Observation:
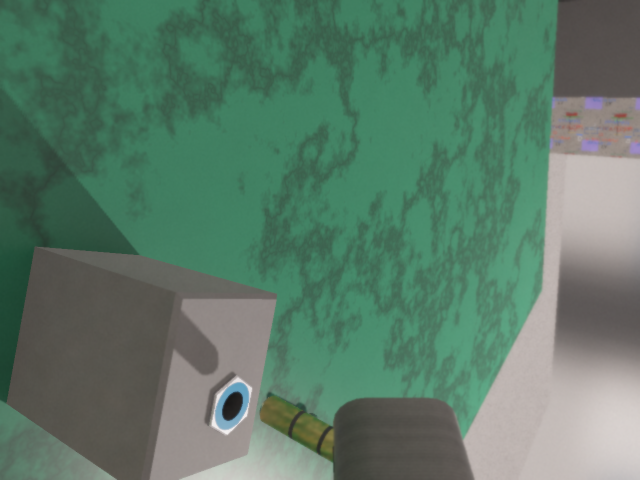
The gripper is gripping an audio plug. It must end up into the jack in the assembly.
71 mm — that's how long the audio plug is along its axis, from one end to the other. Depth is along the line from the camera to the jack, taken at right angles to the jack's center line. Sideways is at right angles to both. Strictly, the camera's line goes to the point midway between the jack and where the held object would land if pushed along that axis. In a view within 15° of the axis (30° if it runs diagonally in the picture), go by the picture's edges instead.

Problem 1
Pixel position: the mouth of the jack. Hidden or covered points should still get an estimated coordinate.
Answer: (232, 406)
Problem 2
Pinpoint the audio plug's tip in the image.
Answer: (265, 406)
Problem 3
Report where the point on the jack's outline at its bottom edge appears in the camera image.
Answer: (225, 420)
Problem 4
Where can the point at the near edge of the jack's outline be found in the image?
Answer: (224, 402)
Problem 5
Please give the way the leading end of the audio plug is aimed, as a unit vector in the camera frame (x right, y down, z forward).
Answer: [-0.82, -0.27, 0.51]
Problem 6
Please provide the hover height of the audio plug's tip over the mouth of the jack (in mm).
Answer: 6.6 mm
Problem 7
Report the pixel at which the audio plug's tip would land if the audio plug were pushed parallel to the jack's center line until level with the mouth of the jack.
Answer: (244, 397)
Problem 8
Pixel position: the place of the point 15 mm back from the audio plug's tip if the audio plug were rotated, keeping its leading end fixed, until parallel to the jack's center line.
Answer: (319, 430)
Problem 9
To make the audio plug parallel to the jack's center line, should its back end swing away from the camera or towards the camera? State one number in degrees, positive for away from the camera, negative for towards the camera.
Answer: -5.2
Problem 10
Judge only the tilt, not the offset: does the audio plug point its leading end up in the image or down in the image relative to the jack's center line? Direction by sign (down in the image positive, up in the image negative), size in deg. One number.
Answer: -4.4
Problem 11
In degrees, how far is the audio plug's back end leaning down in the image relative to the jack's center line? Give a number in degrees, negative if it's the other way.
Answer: 4.4
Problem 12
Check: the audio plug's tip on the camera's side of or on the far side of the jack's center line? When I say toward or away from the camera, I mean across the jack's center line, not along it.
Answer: Far side
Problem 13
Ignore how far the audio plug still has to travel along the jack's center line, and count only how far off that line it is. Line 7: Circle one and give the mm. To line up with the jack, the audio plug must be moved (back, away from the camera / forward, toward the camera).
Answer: Forward, toward the camera, 2.9 mm
